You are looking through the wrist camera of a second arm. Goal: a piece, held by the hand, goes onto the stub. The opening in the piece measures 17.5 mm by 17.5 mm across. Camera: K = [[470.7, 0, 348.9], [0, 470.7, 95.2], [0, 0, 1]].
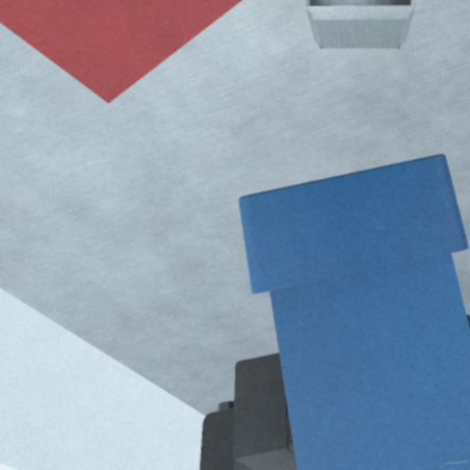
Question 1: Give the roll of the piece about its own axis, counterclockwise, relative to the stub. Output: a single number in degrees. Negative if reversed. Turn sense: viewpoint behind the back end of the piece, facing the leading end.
+3
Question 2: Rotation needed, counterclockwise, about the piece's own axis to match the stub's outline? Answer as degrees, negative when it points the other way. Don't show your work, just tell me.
-3
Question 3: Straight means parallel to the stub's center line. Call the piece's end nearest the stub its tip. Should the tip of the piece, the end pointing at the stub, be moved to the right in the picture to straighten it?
Yes
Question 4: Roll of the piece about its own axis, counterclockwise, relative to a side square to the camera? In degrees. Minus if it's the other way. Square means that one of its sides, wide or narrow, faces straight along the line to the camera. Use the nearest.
+3
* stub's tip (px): (360, 35)
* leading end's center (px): (347, 180)
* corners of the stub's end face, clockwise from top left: (312, 18), (408, 18), (400, 49), (320, 49)
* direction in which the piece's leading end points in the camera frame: [-0.20, -0.95, 0.23]
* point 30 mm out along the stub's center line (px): (360, 213)
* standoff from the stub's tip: 25 mm
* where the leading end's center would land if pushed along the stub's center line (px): (348, 34)
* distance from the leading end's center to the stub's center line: 2 mm
